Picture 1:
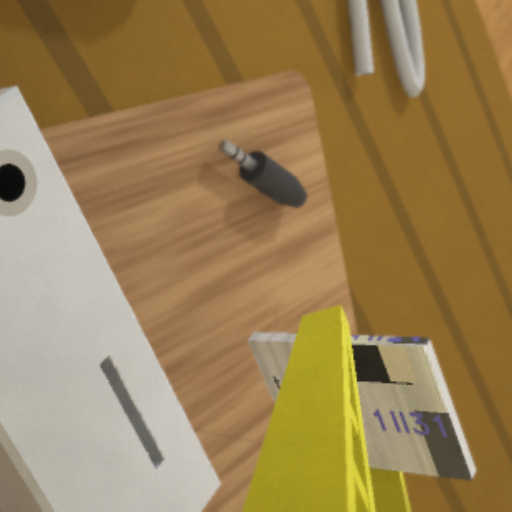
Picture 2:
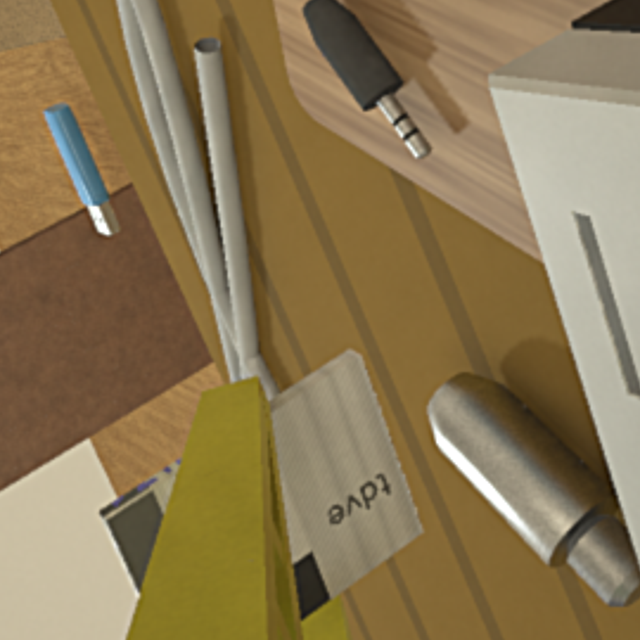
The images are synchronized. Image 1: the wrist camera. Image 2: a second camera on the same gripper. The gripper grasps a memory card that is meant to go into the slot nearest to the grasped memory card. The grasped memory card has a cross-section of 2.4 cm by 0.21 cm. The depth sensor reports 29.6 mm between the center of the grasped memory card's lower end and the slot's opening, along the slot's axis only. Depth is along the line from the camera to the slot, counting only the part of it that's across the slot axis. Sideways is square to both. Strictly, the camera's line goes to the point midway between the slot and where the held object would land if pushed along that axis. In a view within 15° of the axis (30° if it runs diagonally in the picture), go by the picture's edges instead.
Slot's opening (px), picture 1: (133, 413)

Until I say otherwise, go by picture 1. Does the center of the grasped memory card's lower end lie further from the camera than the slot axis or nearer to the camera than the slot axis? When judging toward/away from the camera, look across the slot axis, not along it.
Further
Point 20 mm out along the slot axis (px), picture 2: (479, 397)
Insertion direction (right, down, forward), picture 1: [-0.82, 0.10, 0.56]
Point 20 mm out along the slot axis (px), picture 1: (217, 423)
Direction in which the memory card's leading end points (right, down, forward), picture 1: [-0.82, 0.11, 0.56]

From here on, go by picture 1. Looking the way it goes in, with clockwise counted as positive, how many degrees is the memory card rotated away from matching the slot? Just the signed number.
+2
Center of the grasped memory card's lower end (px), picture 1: (275, 396)
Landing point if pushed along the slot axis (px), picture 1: (147, 384)
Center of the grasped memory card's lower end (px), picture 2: (388, 441)
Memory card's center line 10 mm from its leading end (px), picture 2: (316, 490)
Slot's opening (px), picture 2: (609, 308)
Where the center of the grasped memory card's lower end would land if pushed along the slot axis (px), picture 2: (580, 311)

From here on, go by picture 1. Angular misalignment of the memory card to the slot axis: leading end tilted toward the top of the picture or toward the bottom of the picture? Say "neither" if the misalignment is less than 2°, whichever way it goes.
neither
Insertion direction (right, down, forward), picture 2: [0.82, -0.43, 0.38]
